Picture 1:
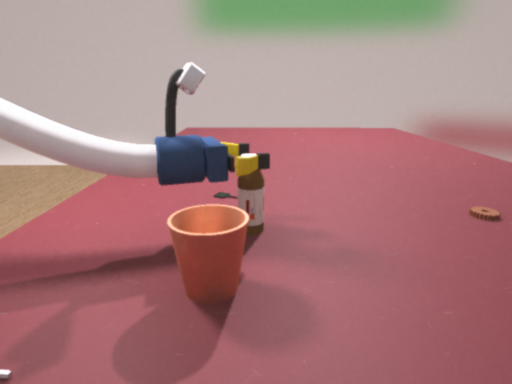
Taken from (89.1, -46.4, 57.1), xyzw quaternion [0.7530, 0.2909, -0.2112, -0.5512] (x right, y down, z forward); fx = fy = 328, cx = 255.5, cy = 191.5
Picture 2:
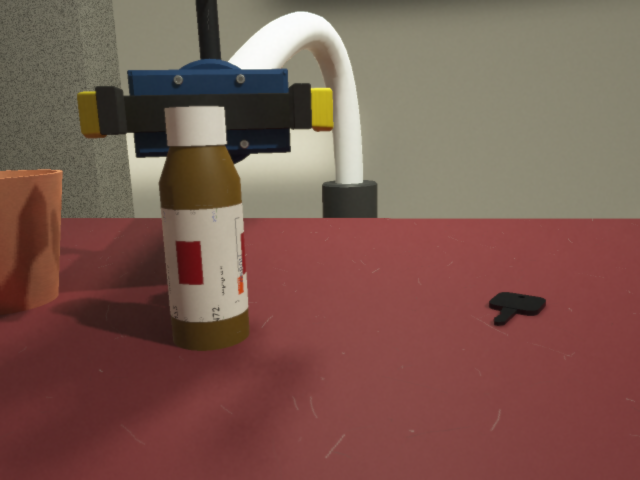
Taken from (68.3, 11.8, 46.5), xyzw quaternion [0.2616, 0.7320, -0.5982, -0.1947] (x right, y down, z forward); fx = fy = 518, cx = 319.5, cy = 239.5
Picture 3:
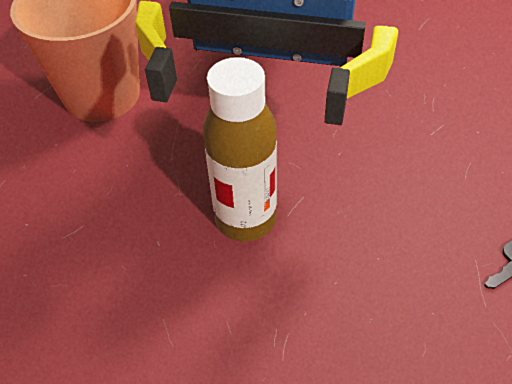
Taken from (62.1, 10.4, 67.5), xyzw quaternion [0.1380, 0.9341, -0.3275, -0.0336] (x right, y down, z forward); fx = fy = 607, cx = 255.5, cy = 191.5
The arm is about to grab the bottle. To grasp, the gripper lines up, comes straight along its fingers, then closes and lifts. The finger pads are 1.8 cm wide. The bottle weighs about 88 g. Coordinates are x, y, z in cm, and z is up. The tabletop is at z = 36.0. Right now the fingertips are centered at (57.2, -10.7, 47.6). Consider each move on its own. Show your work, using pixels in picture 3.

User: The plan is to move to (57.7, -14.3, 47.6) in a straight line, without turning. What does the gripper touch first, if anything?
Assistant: Path of the gripper's tip: (243, 97) to (214, 53)
Height above the table: 11.6 cm to 11.6 cm
Nothing is in the way.
Answer: Nothing

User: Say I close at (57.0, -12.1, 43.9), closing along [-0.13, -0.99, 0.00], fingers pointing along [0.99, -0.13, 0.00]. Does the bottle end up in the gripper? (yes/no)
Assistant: Open fingertips: (232, 81) and (253, 185)
Their height above the table: 7.9 cm
Way in: clear.
The fingers overlap it by 1.8 cm from their tips.
Width at the pads: 3.9 cm
Once gripped, the pads press on it about 5° from head-on.
Weight: about 88 g
Center of mass: (241, 162)
The pads can hold that.
Answer: yes

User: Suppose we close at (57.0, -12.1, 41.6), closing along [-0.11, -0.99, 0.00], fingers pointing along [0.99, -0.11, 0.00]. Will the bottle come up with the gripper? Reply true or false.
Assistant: Open fingertips: (234, 110) and (255, 212)
Their height above the table: 5.6 cm
Way in: clear.
The fingers overlap it by 1.8 cm from their tips.
Width at the pads: 3.9 cm
Once gripped, the pads press on it about 5° from head-on.
Weight: about 88 g
Center of mass: (241, 162)
The pads can hold that.
Answer: true

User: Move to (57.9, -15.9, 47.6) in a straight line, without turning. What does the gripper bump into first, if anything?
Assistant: Path of the gripper's tip: (243, 97) to (204, 36)
Height above the table: 11.6 cm to 11.6 cm
Nothing is in the way.
Answer: Nothing

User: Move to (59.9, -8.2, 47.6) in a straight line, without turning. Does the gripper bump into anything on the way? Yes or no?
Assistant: Path of the gripper's tip: (243, 97) to (199, 147)
Height above the table: 11.6 cm to 11.6 cm
After 2.5 cm, the body of the gripper hits the bottle at (241, 74).
Answer: Yes

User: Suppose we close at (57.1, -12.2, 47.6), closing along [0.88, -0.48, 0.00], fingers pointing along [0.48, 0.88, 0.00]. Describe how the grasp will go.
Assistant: Open fingertips: (159, 67) and (315, 86)
Their height above the table: 11.6 cm
Way in: clear.
The fingers overlap it by 1.3 cm from their tips.
Width at the pads: 2.7 cm
Once gripped, the pads press on it about 5° from head-on.
Weight: about 88 g
Center of mass: (241, 162)
The pads can hold that.
Answer: It's held firmly, and lifts cleanly.
